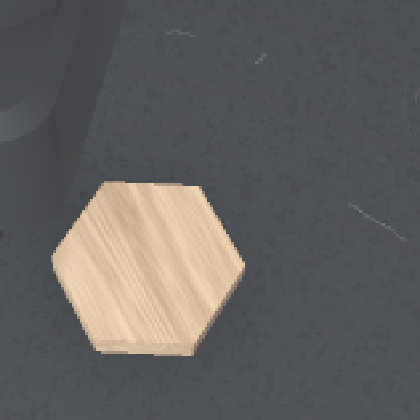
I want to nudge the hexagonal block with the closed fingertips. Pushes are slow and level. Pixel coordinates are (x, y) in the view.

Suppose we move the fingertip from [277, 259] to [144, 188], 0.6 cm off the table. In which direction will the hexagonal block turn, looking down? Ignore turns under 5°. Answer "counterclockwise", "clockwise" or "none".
counterclockwise
